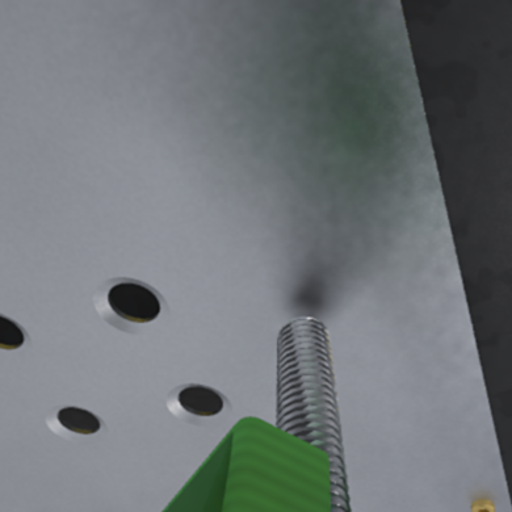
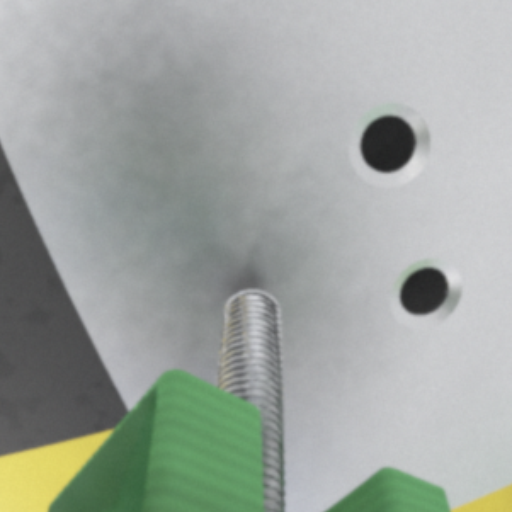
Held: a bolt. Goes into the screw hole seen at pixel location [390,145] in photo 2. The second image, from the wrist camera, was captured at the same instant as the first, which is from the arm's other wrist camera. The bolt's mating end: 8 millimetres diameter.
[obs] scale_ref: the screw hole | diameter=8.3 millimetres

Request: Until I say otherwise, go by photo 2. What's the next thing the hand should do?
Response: Tilt the bolt's back end 7.5° right and 7.4° up in the image, pivoting on its tip. Shift the bolt 19.3 mm right and 22.2 mm up in the image. Then guide it straight in.
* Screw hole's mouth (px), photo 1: (199, 405)
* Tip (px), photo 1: (303, 337)
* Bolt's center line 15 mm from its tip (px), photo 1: (307, 410)
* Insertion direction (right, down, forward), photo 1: [0.08, -0.62, 0.78]
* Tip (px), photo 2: (252, 311)
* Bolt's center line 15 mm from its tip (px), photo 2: (249, 383)
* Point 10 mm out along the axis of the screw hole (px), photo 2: (416, 163)
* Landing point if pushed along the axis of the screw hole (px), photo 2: (250, 300)
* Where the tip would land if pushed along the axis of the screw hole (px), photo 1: (305, 320)
